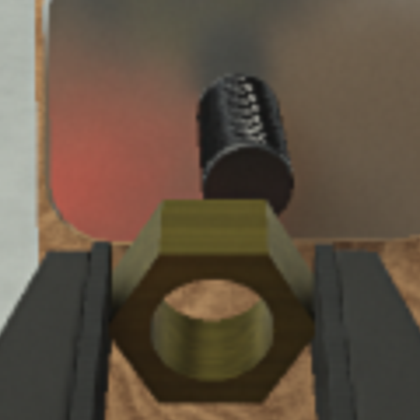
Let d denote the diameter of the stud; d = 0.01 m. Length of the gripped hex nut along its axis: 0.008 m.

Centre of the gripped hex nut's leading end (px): (212, 272)
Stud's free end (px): (248, 186)
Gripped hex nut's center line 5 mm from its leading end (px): (212, 305)
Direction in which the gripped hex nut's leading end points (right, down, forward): [-0.06, -0.40, 0.91]
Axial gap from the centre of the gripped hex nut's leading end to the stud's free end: 19.8 mm
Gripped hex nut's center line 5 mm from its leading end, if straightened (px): (214, 298)
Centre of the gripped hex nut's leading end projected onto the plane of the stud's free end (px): (206, 183)
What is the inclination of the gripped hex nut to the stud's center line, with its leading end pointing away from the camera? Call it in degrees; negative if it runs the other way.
-8
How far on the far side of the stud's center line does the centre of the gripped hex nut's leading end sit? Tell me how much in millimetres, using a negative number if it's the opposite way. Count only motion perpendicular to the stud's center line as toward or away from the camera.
-0.9
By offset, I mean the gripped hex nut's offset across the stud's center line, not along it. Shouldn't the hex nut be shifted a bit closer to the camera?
No
